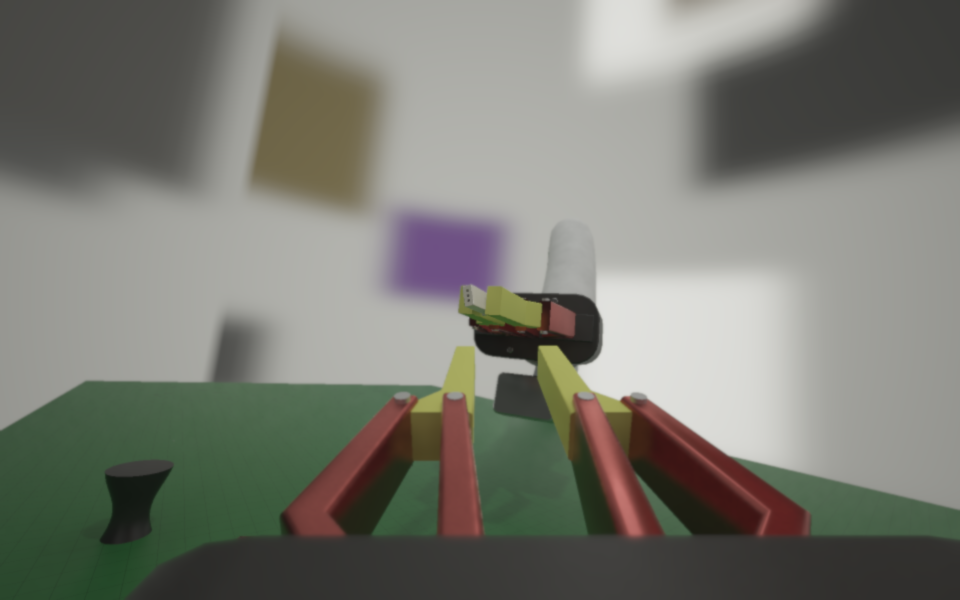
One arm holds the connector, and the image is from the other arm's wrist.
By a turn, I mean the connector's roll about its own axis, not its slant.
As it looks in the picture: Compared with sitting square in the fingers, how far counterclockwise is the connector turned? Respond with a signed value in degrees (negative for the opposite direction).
14
